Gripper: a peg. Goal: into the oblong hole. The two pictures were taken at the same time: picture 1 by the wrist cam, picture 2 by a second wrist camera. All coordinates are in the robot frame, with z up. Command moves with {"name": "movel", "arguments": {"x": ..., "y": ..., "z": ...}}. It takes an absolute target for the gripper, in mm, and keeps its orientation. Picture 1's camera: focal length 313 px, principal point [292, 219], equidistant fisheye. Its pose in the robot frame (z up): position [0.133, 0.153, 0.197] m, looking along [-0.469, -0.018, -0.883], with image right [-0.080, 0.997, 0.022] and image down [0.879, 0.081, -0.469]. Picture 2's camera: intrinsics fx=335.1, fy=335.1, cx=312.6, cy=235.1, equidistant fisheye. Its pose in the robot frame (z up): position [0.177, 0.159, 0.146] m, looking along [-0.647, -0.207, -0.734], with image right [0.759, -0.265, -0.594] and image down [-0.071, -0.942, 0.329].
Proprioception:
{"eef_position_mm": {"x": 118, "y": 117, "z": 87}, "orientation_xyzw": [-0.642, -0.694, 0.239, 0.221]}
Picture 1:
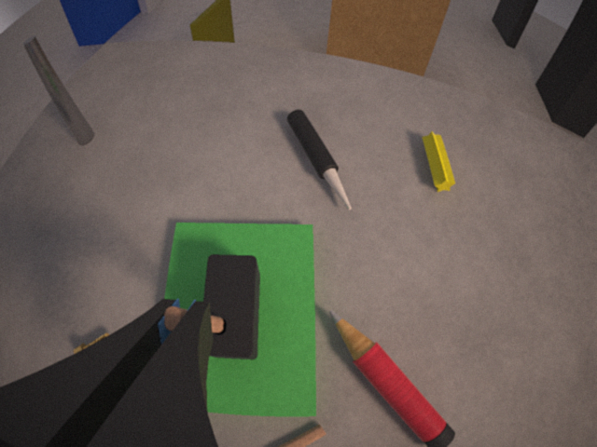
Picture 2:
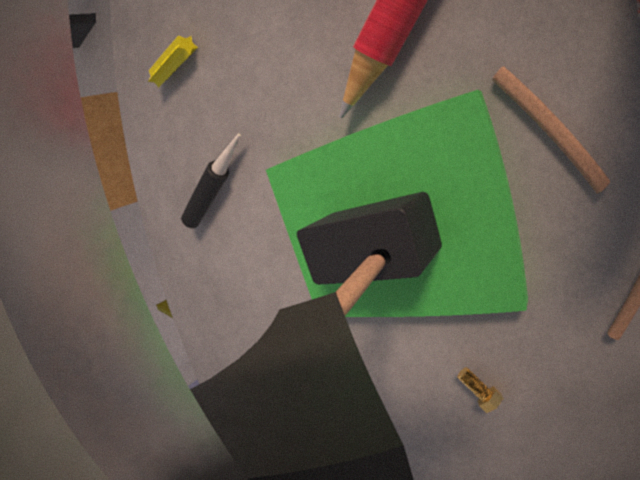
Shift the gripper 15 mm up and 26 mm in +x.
{"name": "movel", "arguments": {"x": 144, "y": 117, "z": 102}}
